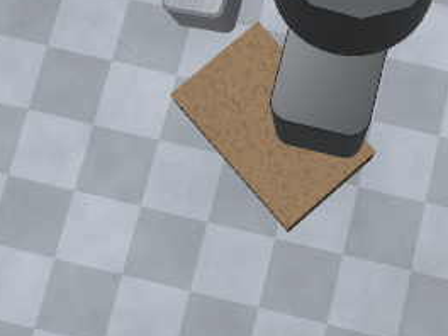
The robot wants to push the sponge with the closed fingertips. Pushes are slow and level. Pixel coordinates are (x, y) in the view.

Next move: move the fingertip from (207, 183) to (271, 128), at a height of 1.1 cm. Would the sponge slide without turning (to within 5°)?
Yes
